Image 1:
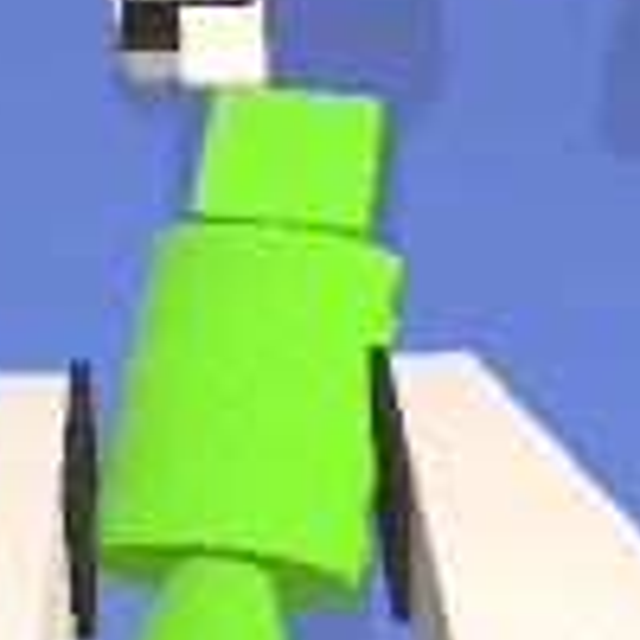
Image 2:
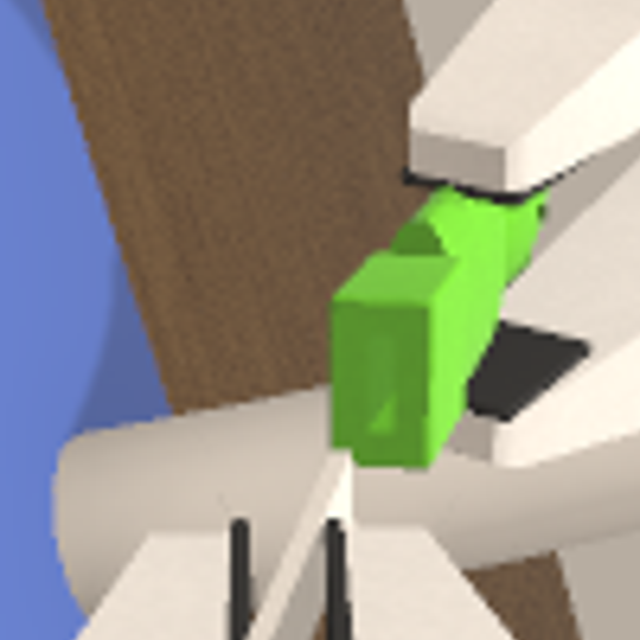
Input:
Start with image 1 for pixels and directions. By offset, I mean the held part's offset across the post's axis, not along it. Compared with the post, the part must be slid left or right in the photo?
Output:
Left
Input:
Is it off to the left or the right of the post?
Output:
right
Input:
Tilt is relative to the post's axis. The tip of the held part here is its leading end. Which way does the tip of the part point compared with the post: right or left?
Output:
Right
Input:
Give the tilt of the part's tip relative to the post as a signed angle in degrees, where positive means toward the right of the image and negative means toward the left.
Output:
+10°
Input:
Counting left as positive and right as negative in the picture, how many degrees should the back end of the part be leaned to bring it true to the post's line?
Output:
-10°
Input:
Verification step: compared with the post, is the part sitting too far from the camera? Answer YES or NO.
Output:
NO
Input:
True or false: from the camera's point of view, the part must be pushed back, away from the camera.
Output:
True
